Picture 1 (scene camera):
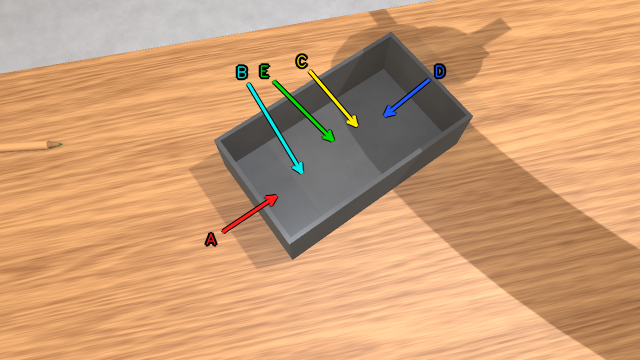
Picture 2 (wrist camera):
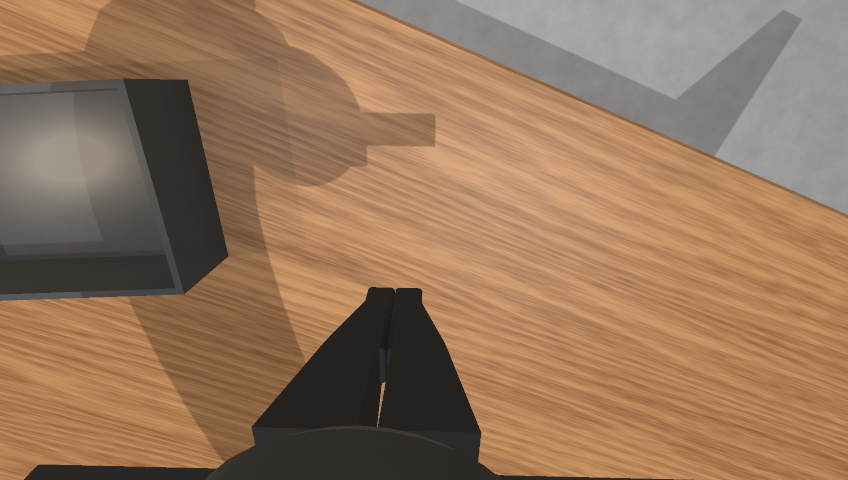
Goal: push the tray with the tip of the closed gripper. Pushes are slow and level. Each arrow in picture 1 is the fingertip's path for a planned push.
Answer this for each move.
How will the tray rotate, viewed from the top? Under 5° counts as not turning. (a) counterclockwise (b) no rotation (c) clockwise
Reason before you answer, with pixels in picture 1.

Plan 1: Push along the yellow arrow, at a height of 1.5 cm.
Center of mass: (343, 146)
Path: (310, 71) to (356, 125)
Looking along the push, its line passes 2.5 cm left of the center of mass.
Pushing on the left turns it clockwise.
Answer: c
